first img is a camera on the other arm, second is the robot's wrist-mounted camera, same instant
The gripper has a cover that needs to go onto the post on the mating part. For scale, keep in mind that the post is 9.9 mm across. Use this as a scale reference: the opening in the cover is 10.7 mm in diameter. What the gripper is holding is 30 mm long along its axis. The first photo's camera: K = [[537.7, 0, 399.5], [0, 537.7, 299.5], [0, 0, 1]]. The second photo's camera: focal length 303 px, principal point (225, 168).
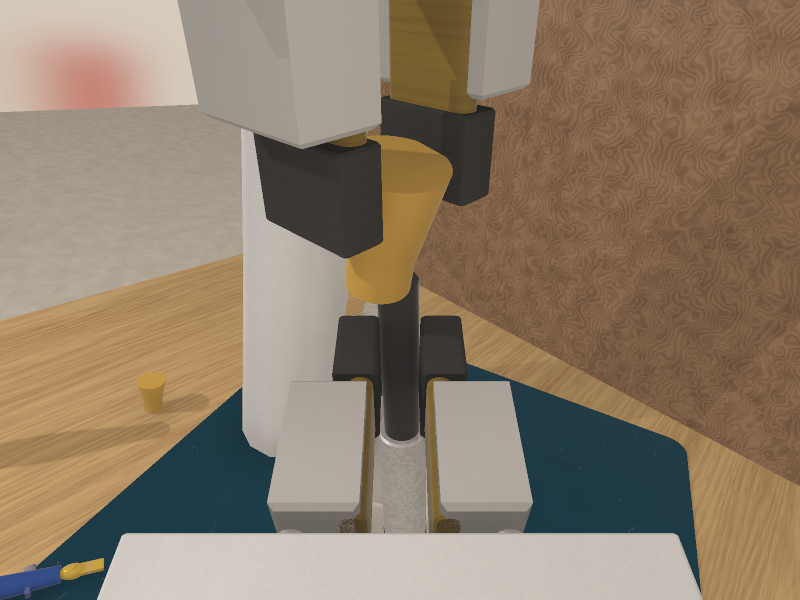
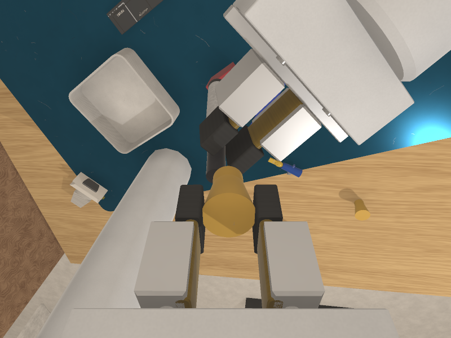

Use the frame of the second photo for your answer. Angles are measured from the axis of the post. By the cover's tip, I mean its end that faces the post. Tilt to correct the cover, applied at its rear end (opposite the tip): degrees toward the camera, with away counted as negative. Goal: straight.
-12°

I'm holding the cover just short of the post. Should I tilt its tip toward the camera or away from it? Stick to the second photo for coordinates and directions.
Toward the camera.
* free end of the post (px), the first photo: (397, 279)
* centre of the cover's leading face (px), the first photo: (377, 283)
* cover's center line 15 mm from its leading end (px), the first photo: (385, 227)
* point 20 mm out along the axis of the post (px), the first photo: (394, 198)
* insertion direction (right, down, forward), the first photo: [0.02, 0.84, 0.55]
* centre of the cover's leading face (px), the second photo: (228, 178)
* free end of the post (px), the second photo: (215, 176)
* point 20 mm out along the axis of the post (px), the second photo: (215, 206)
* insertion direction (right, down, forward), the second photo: [-0.01, -0.65, 0.76]
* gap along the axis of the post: 0.16 cm
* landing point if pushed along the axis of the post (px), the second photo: (227, 176)
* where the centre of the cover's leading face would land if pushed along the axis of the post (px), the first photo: (378, 289)

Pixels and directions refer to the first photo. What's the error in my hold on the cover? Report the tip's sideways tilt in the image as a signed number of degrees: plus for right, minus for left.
-8°

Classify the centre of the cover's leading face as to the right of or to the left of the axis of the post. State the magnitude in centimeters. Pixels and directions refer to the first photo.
0.45 cm left
